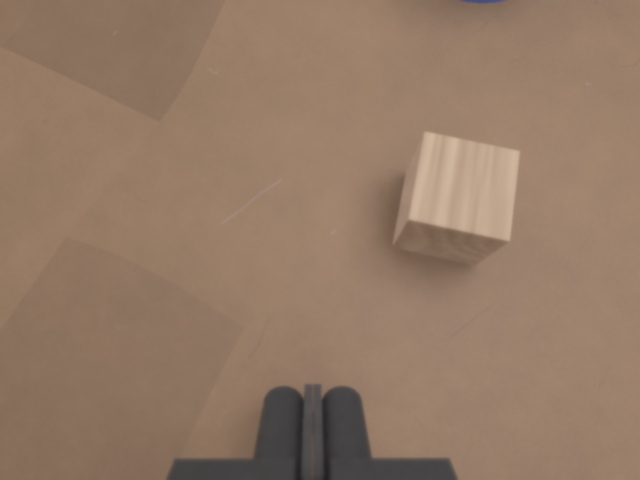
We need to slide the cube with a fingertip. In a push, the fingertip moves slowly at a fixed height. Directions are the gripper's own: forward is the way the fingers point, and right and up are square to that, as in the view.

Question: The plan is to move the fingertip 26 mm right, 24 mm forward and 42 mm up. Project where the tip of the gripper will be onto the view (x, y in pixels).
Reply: [416, 201]

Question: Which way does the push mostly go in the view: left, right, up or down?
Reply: up

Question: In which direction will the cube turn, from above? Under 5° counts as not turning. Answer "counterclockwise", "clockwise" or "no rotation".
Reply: clockwise

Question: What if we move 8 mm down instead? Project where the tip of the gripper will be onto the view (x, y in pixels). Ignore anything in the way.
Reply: [311, 434]
